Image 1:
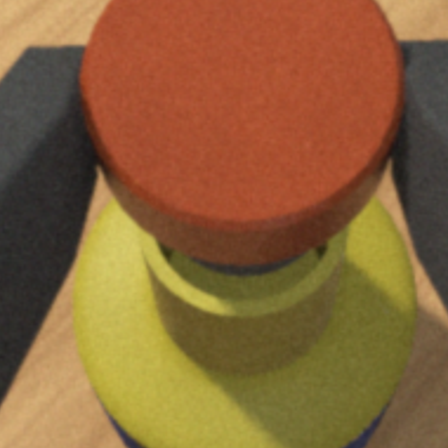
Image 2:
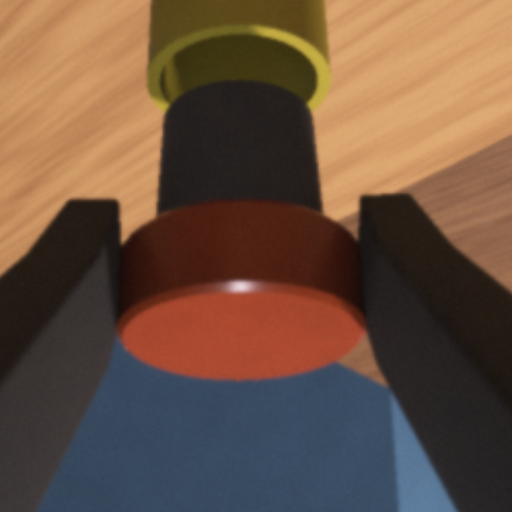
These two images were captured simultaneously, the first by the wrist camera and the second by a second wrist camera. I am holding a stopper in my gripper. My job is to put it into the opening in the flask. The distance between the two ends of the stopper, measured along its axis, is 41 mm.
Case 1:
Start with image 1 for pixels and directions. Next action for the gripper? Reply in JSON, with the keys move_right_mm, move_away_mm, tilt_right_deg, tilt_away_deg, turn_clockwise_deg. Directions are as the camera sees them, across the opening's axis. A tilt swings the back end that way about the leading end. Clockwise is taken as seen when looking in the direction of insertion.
{"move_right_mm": -0.2, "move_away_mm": 0.0, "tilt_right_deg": 0, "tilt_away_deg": 0, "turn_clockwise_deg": 0}
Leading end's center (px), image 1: (244, 189)
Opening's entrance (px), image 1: (243, 209)
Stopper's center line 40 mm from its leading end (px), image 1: (242, 74)
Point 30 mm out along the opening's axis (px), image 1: (241, 134)
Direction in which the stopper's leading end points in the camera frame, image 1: [0.00, 0.46, 0.89]
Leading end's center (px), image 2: (238, 124)
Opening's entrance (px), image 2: (238, 83)
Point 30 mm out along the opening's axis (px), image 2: (241, 231)
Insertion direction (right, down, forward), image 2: [-0.02, -0.86, 0.51]
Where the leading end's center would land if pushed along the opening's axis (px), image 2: (237, 83)
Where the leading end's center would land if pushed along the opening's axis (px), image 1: (244, 209)
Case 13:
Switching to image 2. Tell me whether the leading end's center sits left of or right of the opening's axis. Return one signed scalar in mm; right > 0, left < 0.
-0.2
